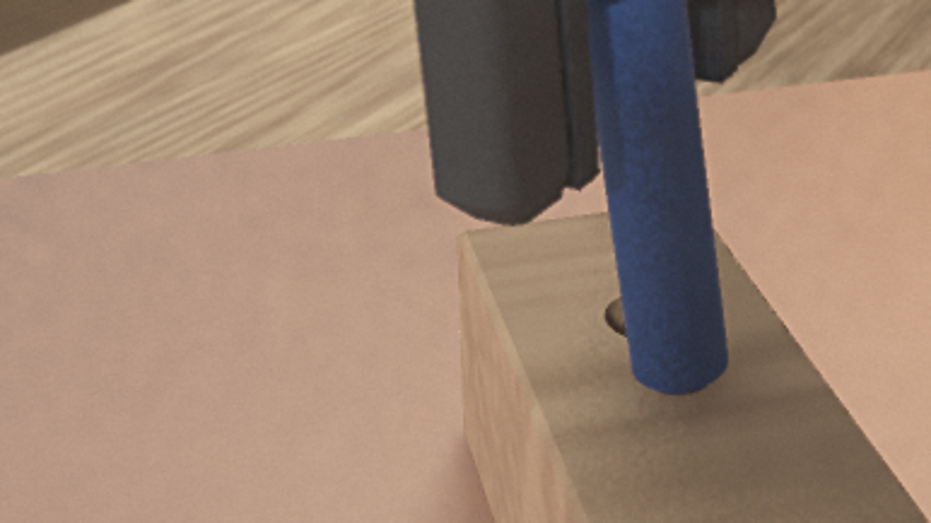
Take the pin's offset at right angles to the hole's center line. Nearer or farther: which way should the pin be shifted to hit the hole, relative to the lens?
Farther
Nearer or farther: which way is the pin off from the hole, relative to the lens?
Nearer
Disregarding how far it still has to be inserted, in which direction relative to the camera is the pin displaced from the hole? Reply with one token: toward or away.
toward
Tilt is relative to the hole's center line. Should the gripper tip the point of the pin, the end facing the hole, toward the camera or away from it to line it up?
Toward the camera
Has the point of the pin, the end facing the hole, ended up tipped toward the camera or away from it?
Away from it
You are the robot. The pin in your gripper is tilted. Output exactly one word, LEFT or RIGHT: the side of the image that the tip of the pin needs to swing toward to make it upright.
LEFT
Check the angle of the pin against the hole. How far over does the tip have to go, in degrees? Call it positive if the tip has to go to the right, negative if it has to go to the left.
-7°
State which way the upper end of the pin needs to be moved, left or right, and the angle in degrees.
Right, 7 degrees
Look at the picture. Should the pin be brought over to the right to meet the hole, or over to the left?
left
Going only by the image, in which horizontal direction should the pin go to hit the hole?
Leftward
